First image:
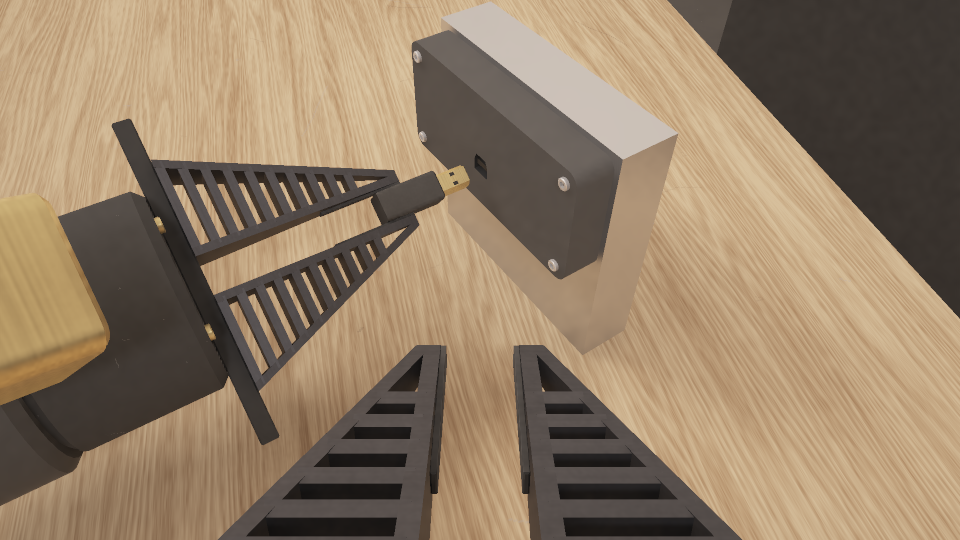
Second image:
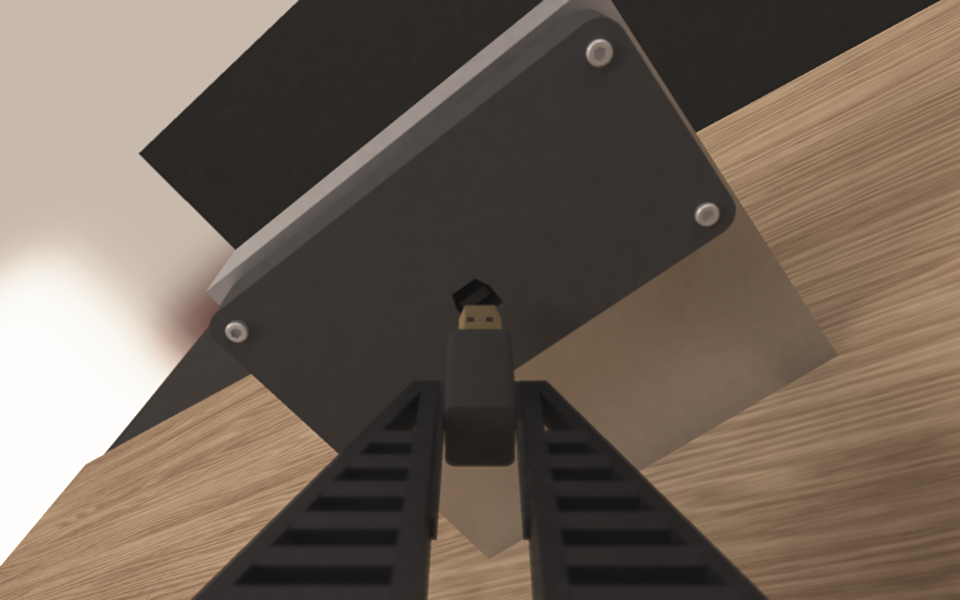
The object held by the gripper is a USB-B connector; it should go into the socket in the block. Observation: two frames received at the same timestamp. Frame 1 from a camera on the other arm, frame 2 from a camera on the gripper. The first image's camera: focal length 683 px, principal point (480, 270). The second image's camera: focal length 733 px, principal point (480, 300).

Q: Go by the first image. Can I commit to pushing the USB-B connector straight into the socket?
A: No. Twist the USB-B connector 38° anticlockwise, as seen from its rear end. Move the USB-B connector 0.09 cm toward the top of the picture and 0.07 cm nearer to the camera. Then push it straight in.
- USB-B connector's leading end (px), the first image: (464, 175)
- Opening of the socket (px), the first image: (480, 165)
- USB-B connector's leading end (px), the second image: (480, 321)
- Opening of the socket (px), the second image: (475, 300)
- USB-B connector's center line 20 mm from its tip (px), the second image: (480, 380)
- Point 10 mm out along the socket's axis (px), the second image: (476, 323)
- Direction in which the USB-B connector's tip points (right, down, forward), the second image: [0.00, -0.47, 0.88]
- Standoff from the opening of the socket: 0.75 cm
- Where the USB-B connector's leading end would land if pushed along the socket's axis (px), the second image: (479, 303)
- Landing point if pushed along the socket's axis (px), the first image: (480, 168)
